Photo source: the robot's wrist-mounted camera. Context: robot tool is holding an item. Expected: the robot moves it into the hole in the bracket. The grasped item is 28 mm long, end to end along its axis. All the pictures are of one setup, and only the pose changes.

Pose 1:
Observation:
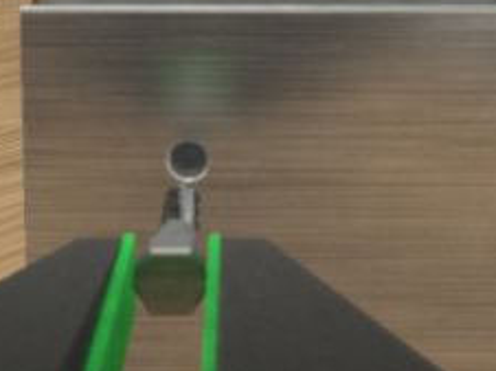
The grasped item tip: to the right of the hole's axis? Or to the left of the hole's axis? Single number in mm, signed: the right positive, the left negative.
0.0

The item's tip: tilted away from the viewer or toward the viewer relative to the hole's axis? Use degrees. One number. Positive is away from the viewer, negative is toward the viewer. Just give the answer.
0
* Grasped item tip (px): (182, 201)
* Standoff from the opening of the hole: 19.4 mm

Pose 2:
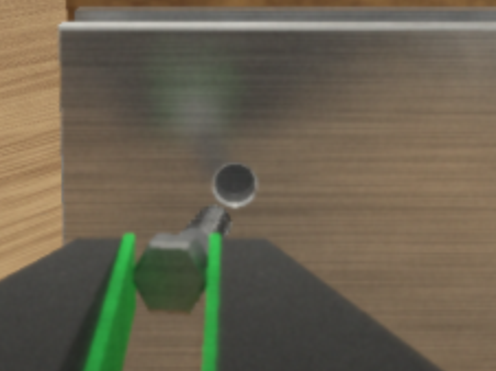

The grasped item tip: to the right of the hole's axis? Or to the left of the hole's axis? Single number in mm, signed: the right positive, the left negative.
-2.9

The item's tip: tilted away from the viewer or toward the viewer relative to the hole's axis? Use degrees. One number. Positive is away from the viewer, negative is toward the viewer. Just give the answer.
+7
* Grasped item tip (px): (214, 222)
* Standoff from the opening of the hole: 12.6 mm

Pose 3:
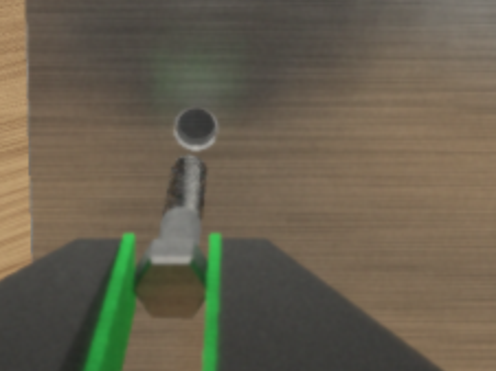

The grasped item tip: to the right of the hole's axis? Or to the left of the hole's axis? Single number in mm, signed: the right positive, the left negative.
-0.3

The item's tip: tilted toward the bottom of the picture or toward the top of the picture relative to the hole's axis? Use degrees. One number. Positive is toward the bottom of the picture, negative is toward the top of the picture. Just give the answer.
-11
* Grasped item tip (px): (189, 170)

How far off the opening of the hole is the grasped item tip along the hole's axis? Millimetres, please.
Can't tell exactly from nearly end-on: roughly 11 to 27 mm. A side view would settle it.

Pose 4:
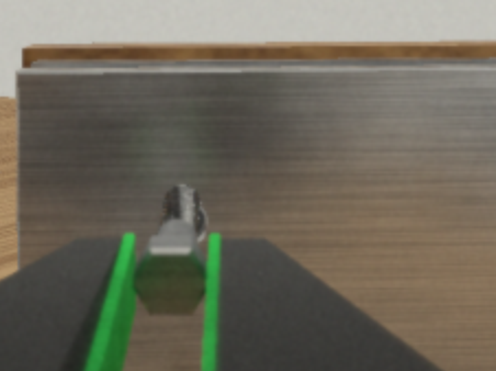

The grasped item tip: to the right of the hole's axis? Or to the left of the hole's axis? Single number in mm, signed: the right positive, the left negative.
-0.8

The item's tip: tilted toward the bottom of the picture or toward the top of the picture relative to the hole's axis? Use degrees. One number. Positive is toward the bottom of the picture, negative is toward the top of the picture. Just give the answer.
-7
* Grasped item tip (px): (182, 201)

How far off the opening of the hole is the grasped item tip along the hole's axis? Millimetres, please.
Can't tell exactly from nearly end-on: roughly 10 to 27 mm. A side view would settle it.

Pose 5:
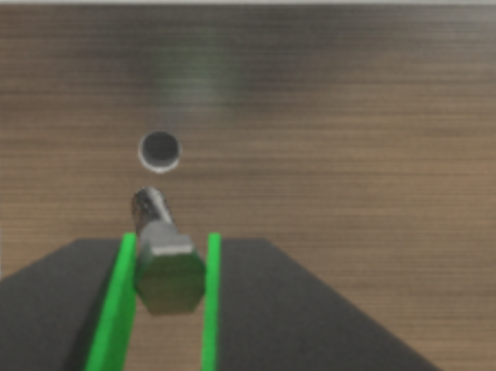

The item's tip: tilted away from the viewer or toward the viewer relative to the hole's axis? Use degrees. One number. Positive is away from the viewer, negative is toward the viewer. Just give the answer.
+3
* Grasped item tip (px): (148, 203)
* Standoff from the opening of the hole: 21.6 mm

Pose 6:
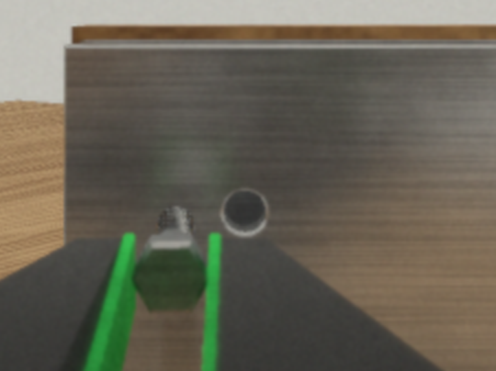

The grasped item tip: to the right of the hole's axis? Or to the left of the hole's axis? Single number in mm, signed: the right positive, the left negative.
-9.5

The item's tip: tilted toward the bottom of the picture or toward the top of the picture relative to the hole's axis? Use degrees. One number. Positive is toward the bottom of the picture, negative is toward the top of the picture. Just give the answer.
0
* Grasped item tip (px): (175, 223)

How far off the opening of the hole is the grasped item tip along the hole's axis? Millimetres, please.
Can't tell exactly from nearly end-on: roughly 0 to 14 mm. A side view would settle it.

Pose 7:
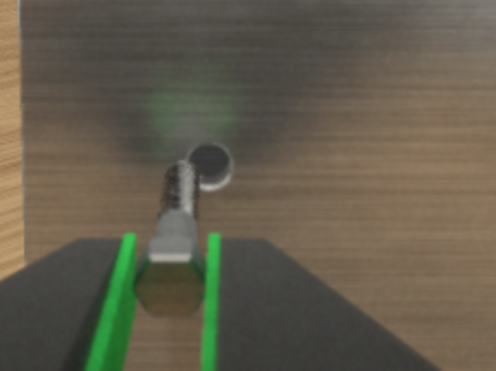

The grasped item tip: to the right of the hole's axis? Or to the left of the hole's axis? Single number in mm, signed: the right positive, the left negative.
-3.4

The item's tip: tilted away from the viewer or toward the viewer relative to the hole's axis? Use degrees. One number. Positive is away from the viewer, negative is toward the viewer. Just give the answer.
-8
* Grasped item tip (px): (182, 177)
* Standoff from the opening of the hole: 2.1 mm
